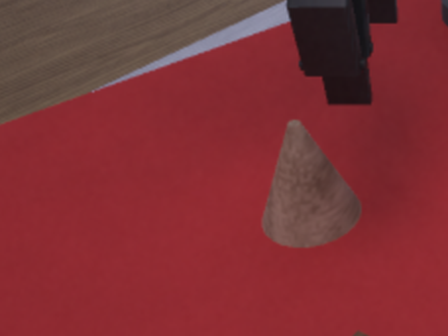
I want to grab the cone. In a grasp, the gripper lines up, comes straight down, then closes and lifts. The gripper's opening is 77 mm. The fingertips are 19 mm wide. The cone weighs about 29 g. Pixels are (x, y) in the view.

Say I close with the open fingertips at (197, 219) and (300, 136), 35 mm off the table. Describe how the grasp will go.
A finger catches its edge, and pushes it aside.
